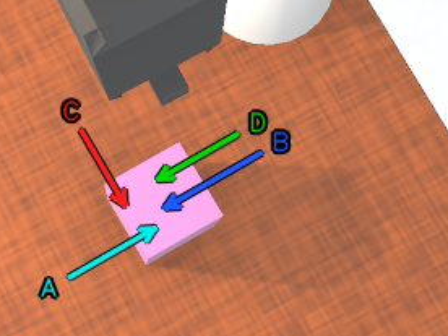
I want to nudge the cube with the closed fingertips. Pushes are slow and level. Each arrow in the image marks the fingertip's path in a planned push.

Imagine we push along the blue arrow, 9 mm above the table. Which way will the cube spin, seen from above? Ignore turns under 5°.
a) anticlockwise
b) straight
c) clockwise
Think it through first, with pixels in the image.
The push goes from [260, 153] to [165, 207].
In the image, it goes mostly left.
The center of mass is at [161, 206]. Projected to the push's height, it's at [160, 210].
The push's line passes through the center of mass.
Pushing left, through the center of mass, slides it with almost no turn.
Answer: b
